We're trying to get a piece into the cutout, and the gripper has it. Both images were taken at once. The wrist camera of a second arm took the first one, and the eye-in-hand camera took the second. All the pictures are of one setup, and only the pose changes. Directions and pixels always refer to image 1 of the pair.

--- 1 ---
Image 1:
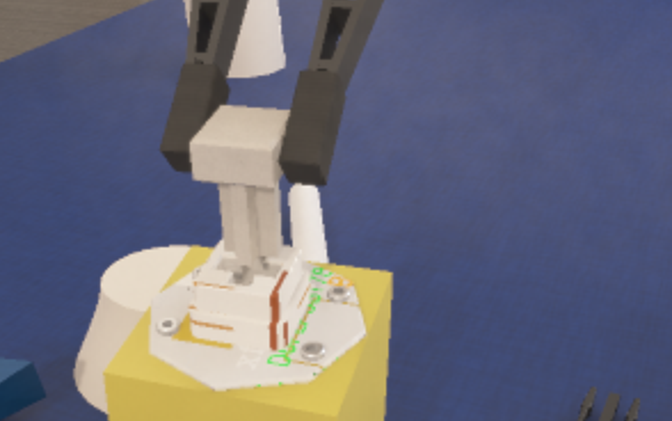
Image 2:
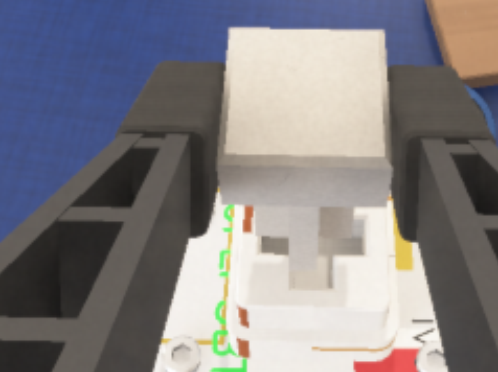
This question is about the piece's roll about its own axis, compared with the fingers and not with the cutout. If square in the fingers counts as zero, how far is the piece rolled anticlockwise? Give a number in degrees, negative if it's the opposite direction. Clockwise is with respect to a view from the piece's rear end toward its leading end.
0
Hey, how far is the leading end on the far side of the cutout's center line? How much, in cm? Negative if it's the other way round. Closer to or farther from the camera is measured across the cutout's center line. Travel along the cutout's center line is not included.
0.0
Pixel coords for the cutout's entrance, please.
(247, 265)

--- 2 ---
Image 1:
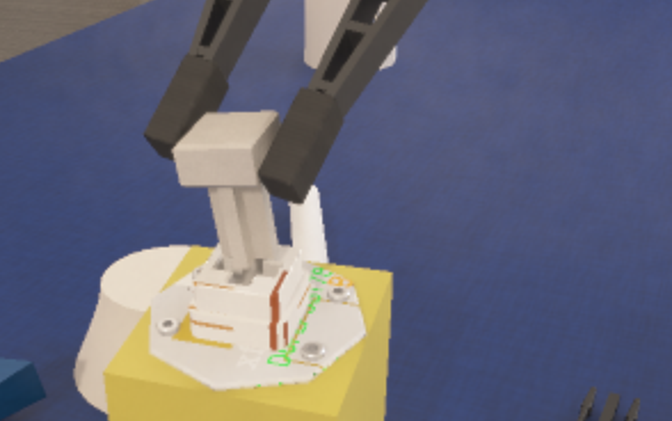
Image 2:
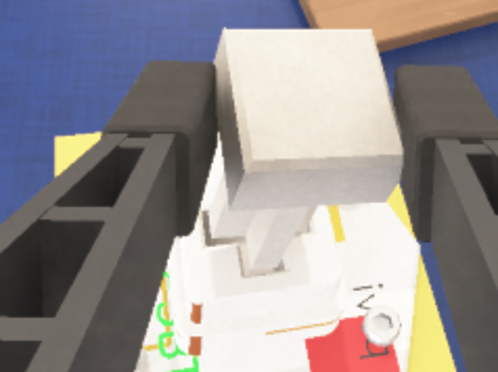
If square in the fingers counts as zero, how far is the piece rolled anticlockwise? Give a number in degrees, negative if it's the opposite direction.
+12
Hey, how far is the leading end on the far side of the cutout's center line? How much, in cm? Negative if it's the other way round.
+0.1
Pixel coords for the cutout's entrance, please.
(247, 265)

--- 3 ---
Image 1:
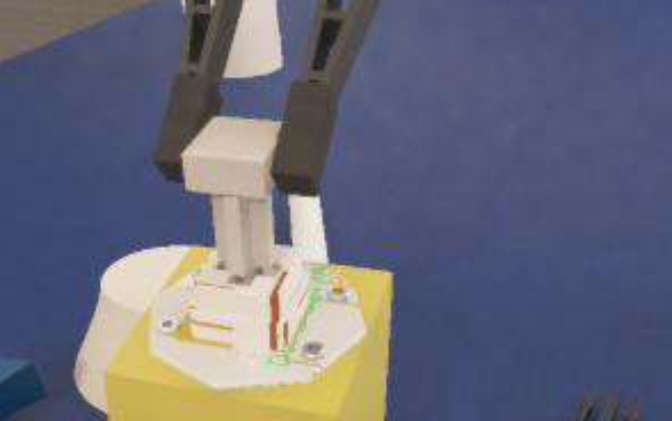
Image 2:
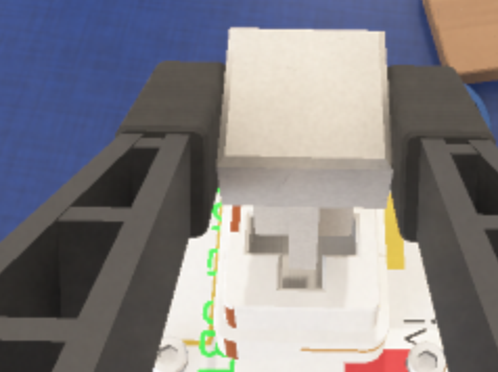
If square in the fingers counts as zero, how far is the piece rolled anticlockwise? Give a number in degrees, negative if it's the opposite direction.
0
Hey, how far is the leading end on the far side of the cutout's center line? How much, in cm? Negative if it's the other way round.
-0.1
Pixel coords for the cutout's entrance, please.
(247, 265)
